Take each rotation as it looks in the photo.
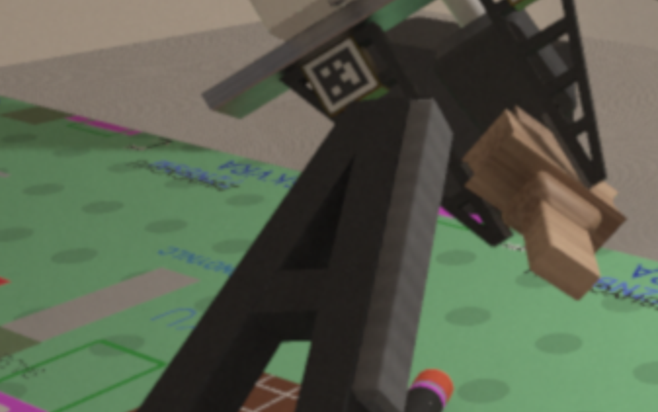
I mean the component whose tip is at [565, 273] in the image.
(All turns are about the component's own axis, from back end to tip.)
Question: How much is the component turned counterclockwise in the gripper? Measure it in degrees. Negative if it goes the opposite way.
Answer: 18
